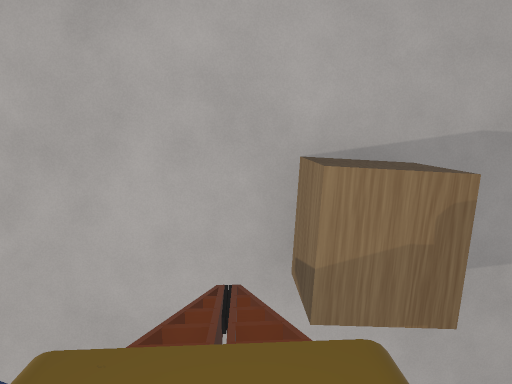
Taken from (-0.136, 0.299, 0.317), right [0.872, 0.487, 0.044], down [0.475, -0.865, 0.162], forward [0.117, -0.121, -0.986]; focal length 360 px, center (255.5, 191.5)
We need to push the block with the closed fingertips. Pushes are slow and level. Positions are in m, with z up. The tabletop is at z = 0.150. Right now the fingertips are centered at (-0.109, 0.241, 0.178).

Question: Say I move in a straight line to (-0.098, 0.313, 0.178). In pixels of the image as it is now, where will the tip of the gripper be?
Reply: (341, 150)

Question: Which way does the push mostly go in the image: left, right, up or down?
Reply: up

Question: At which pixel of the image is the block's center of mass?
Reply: (369, 232)

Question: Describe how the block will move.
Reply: It slides, and turns clockwise by about 30° (seen from above).

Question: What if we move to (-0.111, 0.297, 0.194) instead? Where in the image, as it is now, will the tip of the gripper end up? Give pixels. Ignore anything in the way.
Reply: (300, 175)

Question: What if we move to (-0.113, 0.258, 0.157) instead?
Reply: (240, 236)
